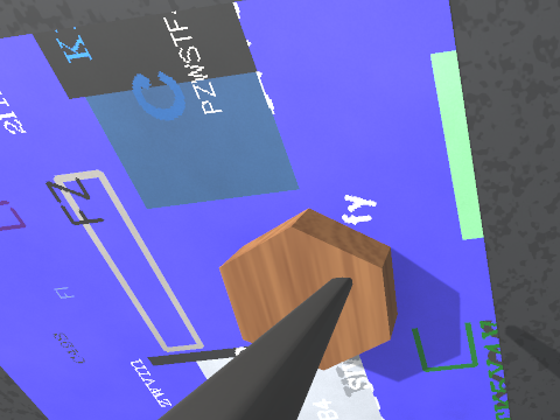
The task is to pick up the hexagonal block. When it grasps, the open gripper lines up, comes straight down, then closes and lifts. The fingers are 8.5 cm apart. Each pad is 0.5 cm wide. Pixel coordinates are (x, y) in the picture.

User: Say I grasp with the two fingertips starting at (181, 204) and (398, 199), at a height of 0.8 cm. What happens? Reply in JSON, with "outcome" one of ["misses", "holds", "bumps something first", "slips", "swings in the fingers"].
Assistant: {"outcome": "misses"}
